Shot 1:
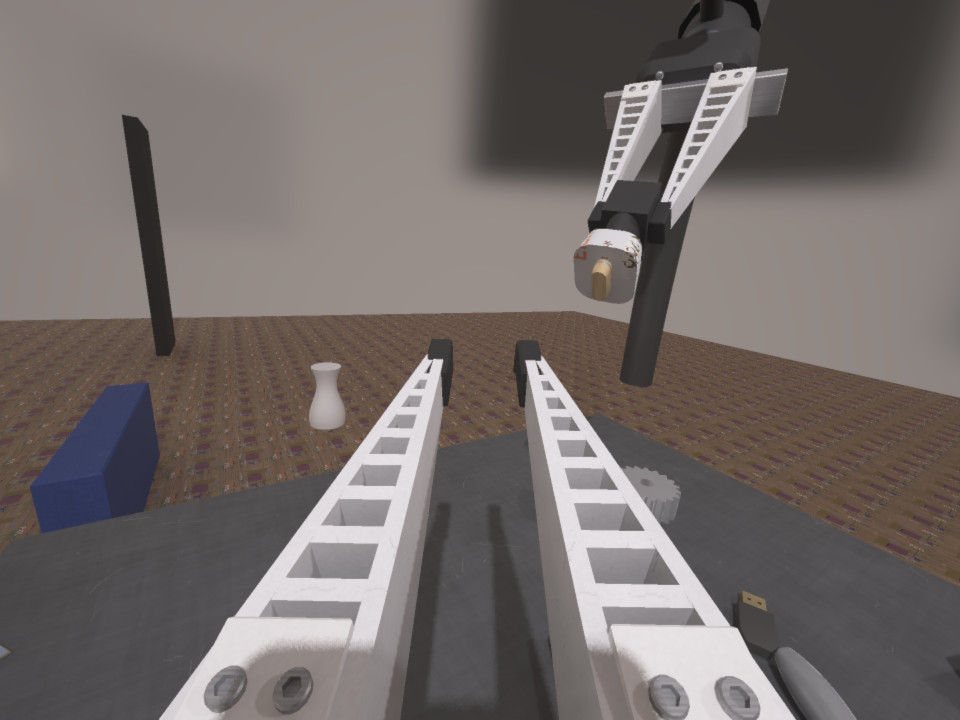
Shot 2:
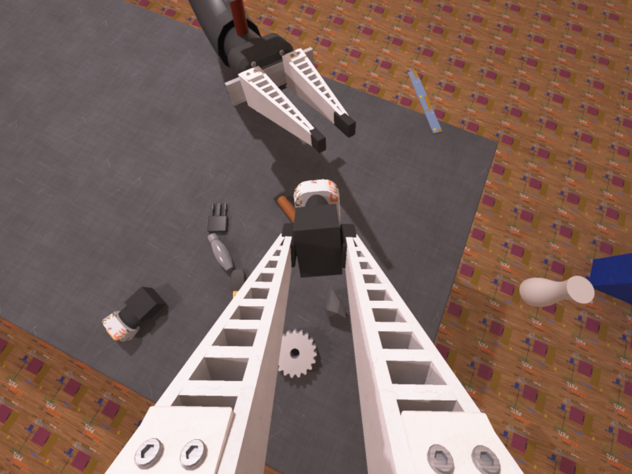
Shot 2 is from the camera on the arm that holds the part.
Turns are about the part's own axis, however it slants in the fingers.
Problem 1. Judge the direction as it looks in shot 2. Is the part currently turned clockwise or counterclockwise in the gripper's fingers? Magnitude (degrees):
6 deg counterclockwise
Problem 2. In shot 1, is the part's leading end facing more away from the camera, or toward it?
toward
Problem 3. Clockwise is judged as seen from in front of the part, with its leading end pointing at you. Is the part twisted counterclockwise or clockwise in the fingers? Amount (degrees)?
6 deg clockwise
